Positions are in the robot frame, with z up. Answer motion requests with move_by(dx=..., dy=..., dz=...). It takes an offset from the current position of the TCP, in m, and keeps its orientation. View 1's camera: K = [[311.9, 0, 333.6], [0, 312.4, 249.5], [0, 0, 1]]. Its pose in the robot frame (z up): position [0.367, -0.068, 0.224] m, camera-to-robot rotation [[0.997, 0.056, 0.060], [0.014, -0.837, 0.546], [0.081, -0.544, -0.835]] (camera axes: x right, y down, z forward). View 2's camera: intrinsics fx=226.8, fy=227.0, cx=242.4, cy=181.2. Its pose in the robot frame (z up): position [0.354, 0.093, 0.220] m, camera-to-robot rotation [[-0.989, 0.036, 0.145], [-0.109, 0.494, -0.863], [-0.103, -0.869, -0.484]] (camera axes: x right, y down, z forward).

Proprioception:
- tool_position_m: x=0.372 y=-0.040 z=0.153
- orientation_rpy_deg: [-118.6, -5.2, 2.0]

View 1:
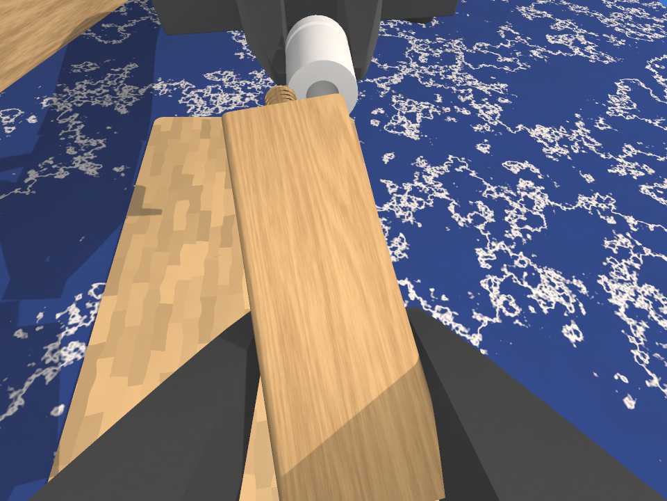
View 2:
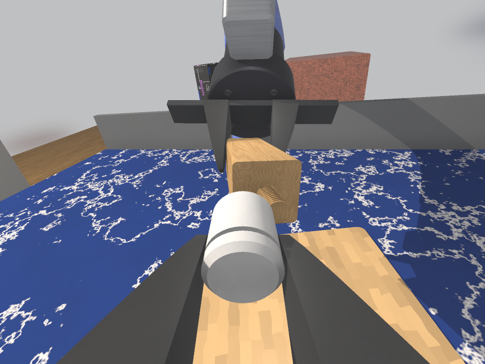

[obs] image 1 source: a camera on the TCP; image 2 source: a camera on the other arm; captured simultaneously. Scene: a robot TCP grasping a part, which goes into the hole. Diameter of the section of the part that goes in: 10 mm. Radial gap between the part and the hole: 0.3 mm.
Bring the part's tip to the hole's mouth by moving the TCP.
move_by(dx=0.013, dy=0.003, dz=0.000)

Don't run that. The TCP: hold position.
move_by(dx=0.000, dy=0.000, dz=0.000)
